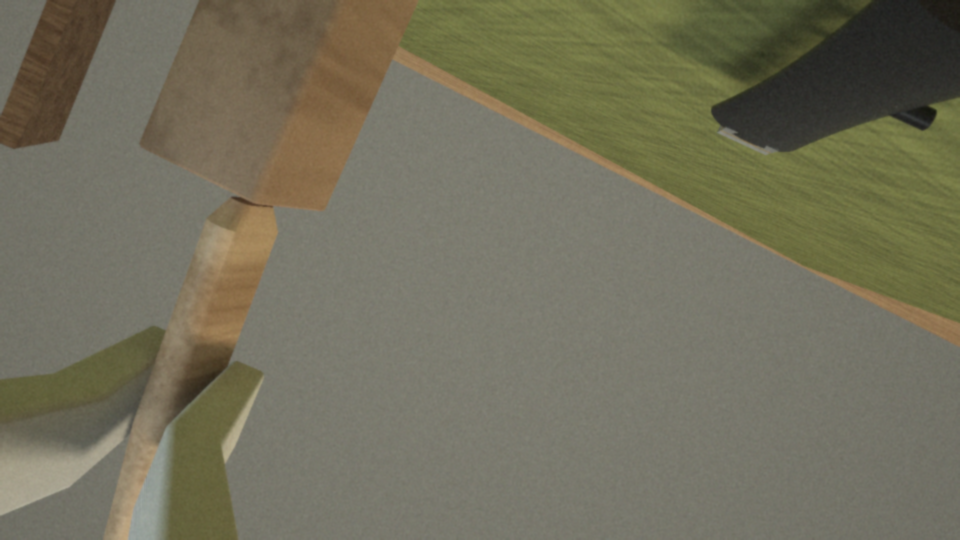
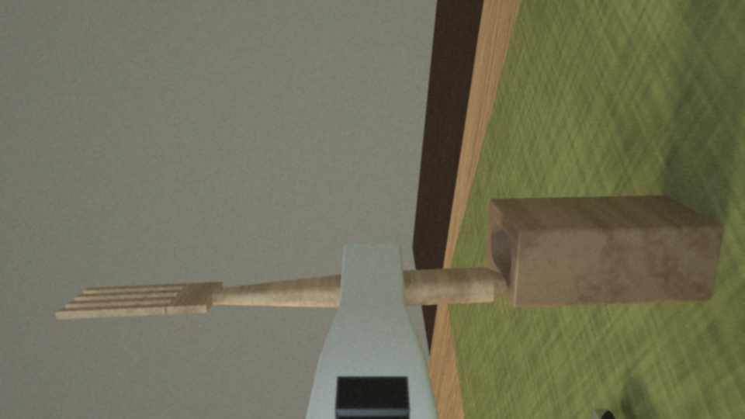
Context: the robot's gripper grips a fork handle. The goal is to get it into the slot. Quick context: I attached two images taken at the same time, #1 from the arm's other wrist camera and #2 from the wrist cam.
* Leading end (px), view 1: (252, 201)
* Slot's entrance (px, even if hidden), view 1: (240, 181)
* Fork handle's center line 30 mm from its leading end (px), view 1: (189, 373)
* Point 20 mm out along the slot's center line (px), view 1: (193, 289)
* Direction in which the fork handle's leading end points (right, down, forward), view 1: [0.38, -0.91, -0.14]
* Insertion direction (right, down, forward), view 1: [0.43, -0.90, -0.10]
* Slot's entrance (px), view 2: (500, 249)
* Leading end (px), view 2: (502, 283)
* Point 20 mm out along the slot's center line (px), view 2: (428, 251)
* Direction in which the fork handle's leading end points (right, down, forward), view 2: [1.00, -0.04, 0.01]
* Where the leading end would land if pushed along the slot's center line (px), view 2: (506, 283)
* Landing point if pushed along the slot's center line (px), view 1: (255, 196)
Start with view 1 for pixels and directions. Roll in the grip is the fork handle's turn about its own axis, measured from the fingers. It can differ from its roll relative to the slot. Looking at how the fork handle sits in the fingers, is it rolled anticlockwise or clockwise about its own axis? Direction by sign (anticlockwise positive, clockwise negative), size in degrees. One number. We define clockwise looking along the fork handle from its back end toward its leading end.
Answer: +17
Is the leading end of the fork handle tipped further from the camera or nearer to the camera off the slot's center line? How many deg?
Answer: Nearer, 2 degrees
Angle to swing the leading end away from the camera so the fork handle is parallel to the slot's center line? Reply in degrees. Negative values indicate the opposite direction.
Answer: +2
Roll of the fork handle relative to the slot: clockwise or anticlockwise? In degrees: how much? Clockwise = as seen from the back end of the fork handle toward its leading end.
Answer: Anticlockwise, 6 degrees
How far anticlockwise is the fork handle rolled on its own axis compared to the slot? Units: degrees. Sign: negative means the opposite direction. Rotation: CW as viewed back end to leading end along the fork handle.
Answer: +6
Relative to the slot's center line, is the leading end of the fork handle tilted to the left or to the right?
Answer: Left
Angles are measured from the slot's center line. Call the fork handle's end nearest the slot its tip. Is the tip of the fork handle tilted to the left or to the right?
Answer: The tip is tilted to the left.
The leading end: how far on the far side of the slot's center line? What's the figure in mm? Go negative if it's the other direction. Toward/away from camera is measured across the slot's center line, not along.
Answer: -10
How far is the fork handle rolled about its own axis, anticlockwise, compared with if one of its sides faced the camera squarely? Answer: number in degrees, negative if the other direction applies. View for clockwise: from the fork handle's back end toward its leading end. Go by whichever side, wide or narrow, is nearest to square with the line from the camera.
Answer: +30
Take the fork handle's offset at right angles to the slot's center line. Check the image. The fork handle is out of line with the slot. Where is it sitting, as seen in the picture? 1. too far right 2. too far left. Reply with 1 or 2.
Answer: 1
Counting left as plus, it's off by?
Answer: -3 mm
